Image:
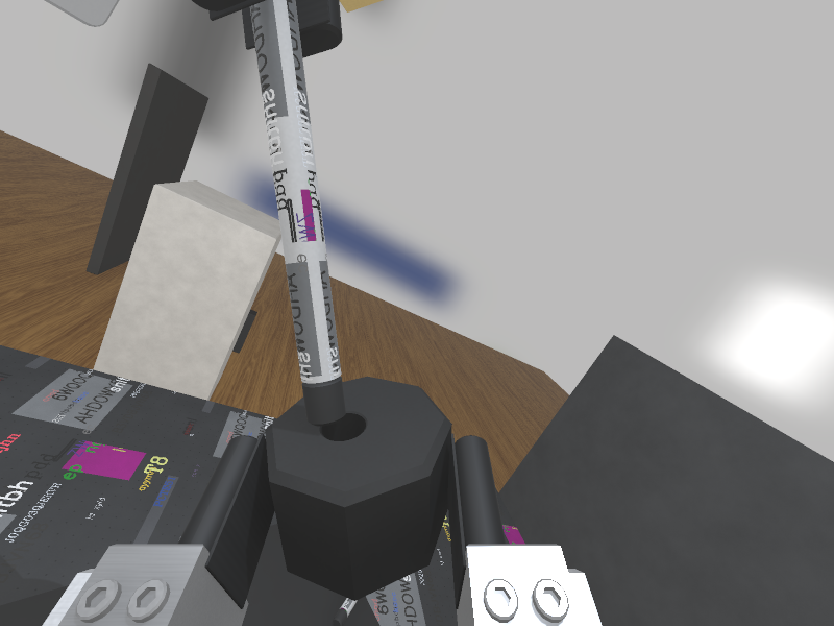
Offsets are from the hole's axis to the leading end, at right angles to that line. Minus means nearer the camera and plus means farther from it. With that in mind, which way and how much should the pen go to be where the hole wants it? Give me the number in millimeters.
-2 mm
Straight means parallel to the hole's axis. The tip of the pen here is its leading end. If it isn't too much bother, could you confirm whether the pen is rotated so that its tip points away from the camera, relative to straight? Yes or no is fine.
No
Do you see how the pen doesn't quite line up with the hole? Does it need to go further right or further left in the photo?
It needs to go further right.
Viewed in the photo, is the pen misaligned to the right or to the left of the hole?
Left
